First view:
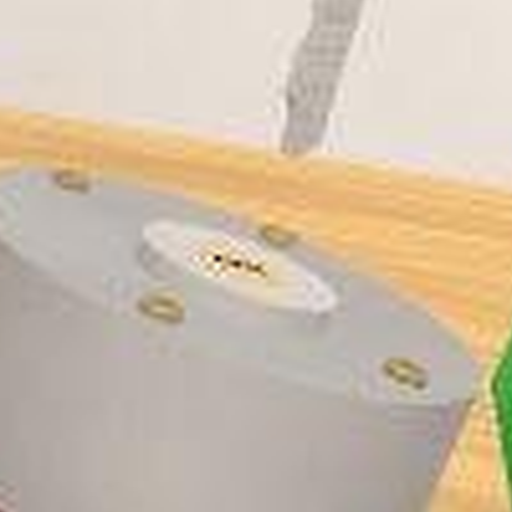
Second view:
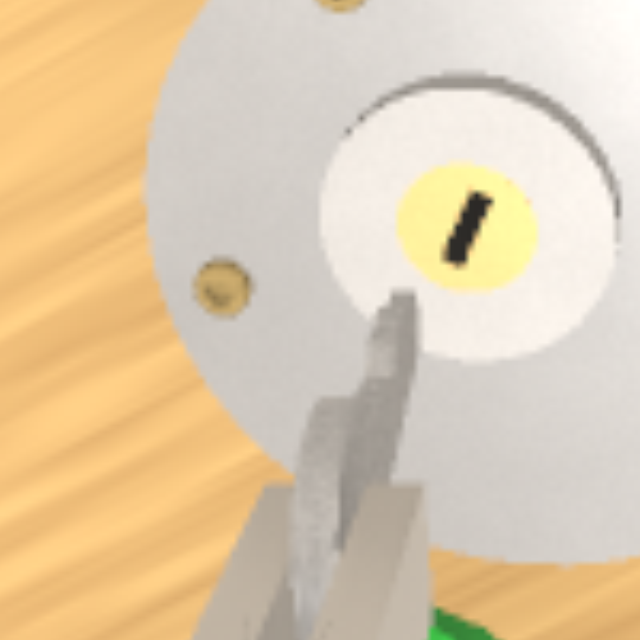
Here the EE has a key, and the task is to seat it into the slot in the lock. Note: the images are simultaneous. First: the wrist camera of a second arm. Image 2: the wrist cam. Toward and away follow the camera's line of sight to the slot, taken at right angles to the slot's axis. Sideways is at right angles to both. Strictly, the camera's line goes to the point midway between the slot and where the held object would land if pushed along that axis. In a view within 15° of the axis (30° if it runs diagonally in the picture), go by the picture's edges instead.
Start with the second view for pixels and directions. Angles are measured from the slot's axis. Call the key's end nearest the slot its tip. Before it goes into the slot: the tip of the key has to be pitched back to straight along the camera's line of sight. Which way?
Toward the lens
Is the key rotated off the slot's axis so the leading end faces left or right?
Left
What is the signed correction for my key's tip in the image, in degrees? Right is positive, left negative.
4°
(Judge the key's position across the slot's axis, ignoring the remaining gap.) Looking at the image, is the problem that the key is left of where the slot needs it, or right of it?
It's left of it.
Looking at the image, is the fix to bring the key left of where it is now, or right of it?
The fix is to bring it right.
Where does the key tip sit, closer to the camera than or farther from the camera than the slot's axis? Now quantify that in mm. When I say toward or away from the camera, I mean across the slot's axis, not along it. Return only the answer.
0.2 mm closer
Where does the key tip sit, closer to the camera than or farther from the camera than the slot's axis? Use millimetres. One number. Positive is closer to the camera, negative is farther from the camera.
+0.2
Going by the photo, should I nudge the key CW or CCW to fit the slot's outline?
Nudge it 25° CW.
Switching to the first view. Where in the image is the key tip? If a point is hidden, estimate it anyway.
(290, 155)
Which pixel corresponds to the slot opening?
(239, 264)
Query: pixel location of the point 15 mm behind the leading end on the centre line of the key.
(319, 57)
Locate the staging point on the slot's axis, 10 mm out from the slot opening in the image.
(263, 204)
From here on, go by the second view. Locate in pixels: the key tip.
(405, 303)
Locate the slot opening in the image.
(466, 228)
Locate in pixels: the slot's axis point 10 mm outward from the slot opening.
(448, 272)
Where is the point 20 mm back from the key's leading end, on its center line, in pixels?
(379, 408)
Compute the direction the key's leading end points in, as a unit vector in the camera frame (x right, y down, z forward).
[-0.02, -0.51, 0.86]
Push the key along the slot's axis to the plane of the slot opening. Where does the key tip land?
(442, 217)
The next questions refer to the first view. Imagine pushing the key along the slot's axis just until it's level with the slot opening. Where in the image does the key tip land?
(244, 271)
